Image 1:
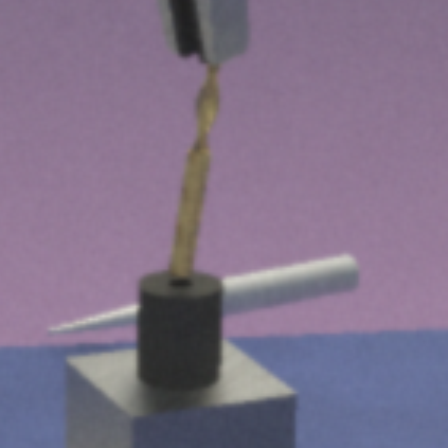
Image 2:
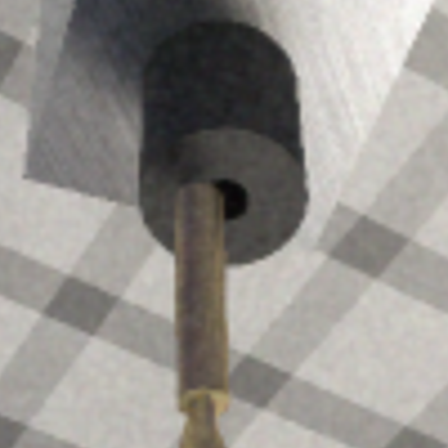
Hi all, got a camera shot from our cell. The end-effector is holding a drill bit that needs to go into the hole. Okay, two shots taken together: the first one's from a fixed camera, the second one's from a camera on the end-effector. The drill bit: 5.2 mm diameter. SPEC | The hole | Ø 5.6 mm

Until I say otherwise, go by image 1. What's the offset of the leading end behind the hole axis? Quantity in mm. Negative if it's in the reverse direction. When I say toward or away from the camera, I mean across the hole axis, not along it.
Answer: -4.0
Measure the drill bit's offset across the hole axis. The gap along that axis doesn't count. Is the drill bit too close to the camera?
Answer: Yes.
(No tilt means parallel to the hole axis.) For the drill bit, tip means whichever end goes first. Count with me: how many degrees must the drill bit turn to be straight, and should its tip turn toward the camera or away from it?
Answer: 8 degrees, away from the camera.
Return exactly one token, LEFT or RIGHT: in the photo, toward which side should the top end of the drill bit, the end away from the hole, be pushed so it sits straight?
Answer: LEFT
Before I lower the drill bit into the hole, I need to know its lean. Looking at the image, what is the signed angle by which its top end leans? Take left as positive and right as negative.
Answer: -8°
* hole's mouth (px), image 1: (180, 283)
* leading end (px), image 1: (179, 275)
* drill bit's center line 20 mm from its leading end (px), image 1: (194, 184)
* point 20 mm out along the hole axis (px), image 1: (182, 194)
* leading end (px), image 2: (198, 196)
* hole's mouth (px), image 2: (223, 200)
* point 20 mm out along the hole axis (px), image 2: (228, 322)
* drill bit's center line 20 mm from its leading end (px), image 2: (202, 347)
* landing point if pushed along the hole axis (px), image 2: (198, 179)
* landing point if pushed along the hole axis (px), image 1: (179, 289)
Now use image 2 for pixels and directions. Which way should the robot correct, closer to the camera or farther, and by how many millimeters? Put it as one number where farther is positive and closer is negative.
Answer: +2.9 mm
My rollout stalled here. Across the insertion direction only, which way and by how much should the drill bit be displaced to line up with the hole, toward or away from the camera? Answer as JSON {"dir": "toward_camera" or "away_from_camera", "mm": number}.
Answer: {"dir": "away_from_camera", "mm": 2.9}
